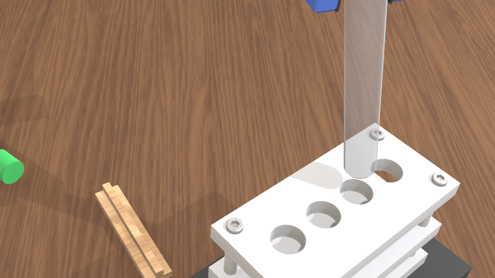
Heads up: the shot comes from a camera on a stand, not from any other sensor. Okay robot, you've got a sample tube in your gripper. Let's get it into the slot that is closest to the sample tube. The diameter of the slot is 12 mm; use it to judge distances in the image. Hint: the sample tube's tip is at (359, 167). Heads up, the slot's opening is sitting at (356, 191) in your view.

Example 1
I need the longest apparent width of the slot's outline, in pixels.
34 px
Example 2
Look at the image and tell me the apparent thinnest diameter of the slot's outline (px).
24 px
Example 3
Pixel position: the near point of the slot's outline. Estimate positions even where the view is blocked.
(352, 203)
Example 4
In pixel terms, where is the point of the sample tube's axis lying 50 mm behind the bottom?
(363, 56)
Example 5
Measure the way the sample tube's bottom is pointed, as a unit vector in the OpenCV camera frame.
[0.11, 0.66, 0.74]
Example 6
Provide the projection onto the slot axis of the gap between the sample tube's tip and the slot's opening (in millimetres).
10.8 mm
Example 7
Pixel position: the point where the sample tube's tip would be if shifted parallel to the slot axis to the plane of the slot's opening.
(353, 188)
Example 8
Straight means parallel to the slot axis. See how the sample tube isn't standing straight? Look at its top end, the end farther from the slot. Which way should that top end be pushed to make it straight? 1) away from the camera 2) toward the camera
1
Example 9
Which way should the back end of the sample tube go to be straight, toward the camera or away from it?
Away from the camera, by 7.6°.
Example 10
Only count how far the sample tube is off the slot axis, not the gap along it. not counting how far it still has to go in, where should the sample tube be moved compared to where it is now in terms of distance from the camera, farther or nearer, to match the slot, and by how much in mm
nearer, 1.2 mm
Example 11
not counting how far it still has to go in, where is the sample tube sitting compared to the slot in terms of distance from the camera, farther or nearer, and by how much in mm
farther, 1.2 mm
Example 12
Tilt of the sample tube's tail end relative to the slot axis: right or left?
Left
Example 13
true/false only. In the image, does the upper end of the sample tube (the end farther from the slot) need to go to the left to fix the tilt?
false
